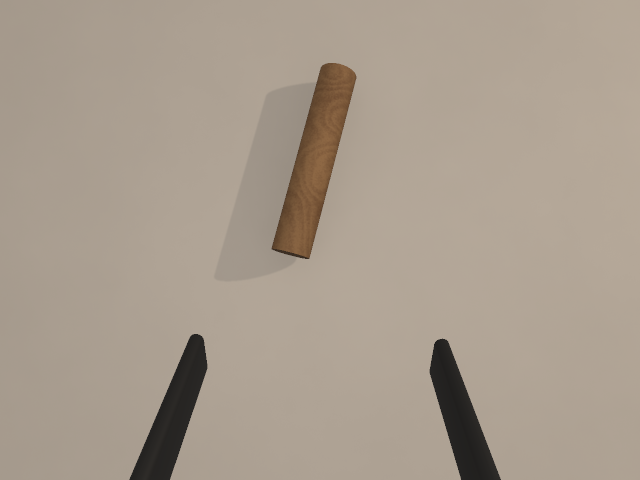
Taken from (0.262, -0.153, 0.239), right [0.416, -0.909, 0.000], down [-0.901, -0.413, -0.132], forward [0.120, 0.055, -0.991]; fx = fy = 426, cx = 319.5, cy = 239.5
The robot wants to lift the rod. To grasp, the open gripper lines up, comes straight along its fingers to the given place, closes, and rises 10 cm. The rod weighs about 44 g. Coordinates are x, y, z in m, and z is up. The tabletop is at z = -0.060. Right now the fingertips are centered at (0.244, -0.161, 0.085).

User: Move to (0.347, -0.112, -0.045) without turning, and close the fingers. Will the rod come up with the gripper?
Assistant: Yes.
